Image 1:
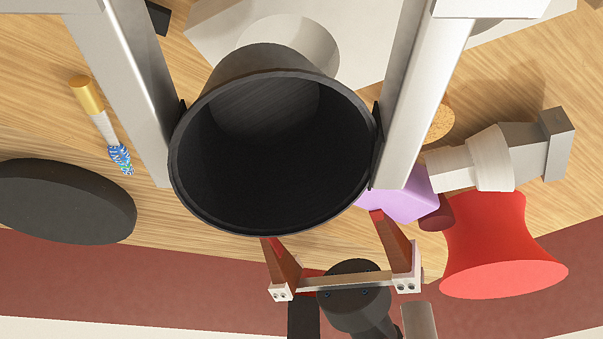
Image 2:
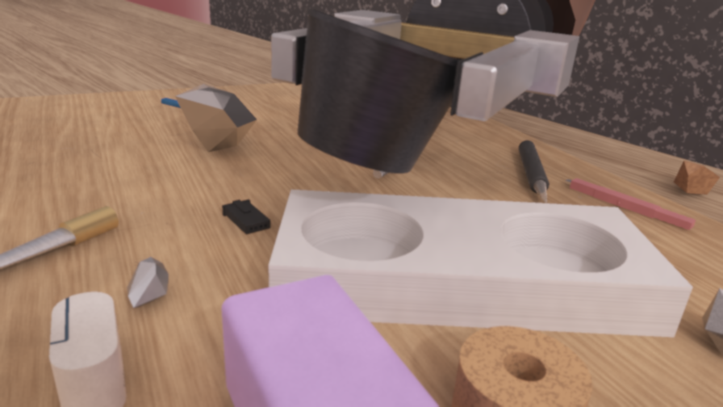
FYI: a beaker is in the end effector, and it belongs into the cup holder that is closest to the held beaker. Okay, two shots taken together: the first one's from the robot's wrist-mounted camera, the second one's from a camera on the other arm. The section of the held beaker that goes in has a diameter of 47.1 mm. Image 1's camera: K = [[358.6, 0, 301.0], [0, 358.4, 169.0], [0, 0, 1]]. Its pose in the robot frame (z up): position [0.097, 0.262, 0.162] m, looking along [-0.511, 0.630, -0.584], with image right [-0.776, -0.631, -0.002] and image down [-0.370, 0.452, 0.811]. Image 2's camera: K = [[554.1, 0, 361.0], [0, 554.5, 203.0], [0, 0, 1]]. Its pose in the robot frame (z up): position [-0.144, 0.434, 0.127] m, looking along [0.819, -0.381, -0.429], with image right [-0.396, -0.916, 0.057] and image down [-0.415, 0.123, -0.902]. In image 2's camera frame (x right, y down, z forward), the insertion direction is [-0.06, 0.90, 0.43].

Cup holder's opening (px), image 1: [287, 62]
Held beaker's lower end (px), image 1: [265, 99]
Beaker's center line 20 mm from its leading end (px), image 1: [270, 126]
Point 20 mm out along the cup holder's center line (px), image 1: [286, 91]
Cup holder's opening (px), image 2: [362, 228]
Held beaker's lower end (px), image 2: [354, 149]
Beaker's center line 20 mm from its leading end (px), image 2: [371, 101]
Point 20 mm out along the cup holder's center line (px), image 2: [365, 183]
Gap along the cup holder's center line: 30 mm
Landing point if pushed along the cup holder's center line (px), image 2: [351, 218]
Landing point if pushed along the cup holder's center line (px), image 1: [269, 53]
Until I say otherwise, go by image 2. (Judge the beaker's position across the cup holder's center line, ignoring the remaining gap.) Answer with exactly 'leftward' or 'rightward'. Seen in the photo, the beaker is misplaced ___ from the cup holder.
leftward
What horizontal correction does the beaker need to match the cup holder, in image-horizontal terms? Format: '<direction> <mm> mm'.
right 5 mm
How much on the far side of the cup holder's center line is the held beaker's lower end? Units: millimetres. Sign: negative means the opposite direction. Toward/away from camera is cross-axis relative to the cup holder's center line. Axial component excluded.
8
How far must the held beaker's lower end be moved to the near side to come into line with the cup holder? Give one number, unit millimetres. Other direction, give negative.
8
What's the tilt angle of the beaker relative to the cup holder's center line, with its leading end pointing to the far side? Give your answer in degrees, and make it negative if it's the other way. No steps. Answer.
-7.5
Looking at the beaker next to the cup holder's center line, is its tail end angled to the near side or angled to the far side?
Far side
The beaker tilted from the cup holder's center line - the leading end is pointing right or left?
Left
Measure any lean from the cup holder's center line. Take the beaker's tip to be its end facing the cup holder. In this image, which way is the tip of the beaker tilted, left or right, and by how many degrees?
Left, 14.9 degrees
